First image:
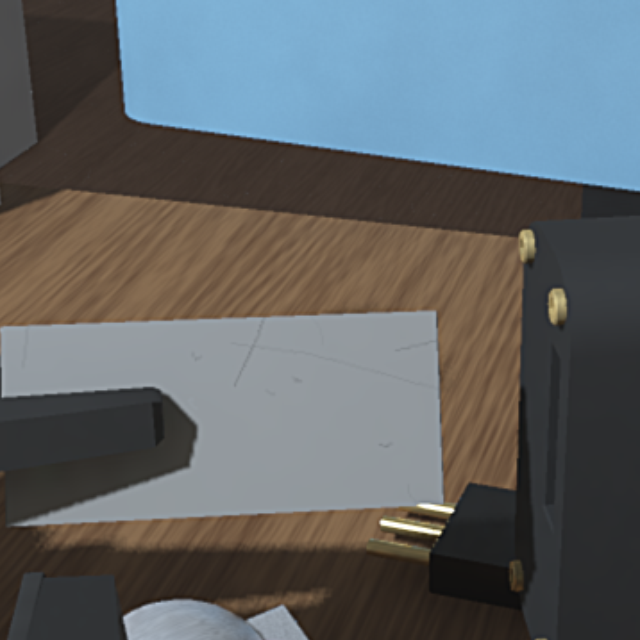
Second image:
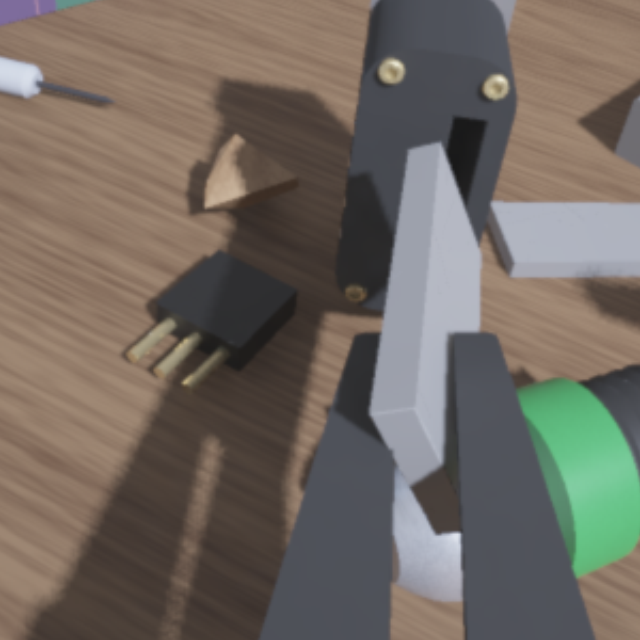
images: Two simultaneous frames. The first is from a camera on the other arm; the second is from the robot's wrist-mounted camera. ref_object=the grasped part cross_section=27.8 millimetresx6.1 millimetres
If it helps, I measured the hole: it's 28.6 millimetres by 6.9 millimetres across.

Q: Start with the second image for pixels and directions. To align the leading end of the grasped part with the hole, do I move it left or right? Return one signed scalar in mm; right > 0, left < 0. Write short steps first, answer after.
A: Tip at [446, 203], hole at [456, 175]
Gap along the axis ≈ 16.1 mm
Pushed straight in, it lands at [445, 156]
Its miss has a component of 10.9 px left
Scale that way ≈ 4.73 px/mm
Offset = 10.9 / 4.73 = 2.3 mm
So: 2.3

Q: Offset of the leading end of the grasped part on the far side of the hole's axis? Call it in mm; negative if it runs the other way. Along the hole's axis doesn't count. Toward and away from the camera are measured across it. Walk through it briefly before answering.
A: The second image: tip at [446, 203], hole at [456, 175]
The first image: tip at [439, 406], hole at [551, 436]
Let g be the gap along the axis, d the offset away from the second image's camera, and s the offset to the right in the second image
s ≈ -2.3 mm
In the second image it looks 5.2 mm out along the axis: 0.59 g + 0.81 d + 0.01 s = 5.2
In the first image it looks 15.8 mm out along the axis: 0.98 g + 0.07 d - 0.19 s = 15.8
Solving: g = 16.1 mm, d = -5.2 mm
So: -5.2

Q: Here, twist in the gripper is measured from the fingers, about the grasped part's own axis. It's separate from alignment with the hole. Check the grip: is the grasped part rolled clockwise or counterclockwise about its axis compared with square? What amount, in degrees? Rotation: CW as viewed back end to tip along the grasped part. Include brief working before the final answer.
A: Across its tip, its midline runs from [431, 206] to [461, 199]
Square in the fingers, that would run from [430, 202] to [462, 203]
So it's rolled about 18° counterclockwise
So: counterclockwise, 18°

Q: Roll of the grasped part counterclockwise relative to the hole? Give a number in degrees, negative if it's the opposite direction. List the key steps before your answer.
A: Across its tip, its midline runs from [431, 206] to [461, 199]
Matched to the hole, that would run from [430, 200] to [461, 205]
So it's rolled about 27° counterclockwise
So: 27

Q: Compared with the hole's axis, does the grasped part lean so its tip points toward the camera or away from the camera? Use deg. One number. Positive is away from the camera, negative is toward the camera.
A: 1

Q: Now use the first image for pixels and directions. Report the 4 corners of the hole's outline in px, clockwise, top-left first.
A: [549, 339], [560, 361], [552, 530], [542, 505]

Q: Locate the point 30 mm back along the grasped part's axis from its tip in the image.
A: [230, 415]

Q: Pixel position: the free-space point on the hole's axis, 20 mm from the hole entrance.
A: [415, 446]

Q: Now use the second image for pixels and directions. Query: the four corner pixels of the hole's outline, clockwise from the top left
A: [453, 117], [486, 121], [459, 228], [429, 224]

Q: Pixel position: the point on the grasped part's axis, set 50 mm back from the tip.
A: [430, 410]

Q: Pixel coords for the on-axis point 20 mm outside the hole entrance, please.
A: [459, 235]

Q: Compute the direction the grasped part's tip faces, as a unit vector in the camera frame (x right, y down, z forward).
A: [0.08, -0.59, 0.80]

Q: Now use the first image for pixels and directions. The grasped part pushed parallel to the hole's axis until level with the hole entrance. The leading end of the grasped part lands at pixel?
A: [547, 398]

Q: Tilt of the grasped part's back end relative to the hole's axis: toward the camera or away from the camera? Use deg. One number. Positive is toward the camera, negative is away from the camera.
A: -3

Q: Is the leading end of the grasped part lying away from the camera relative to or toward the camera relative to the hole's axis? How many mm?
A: away, 0.6 mm

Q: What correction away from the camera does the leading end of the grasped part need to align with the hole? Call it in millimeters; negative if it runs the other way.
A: -0.6
